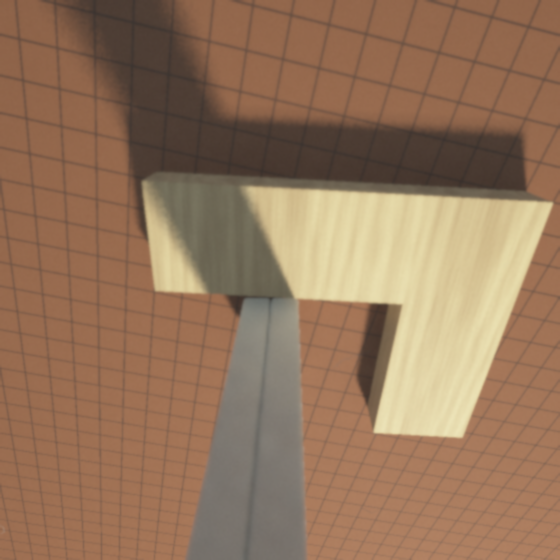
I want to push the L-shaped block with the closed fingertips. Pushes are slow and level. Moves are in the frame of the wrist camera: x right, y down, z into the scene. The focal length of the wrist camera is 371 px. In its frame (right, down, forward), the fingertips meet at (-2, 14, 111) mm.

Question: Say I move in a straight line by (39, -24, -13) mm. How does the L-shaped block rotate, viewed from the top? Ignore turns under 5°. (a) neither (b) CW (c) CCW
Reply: b

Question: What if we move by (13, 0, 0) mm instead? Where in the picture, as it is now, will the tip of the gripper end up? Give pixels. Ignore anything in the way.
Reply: (315, 327)
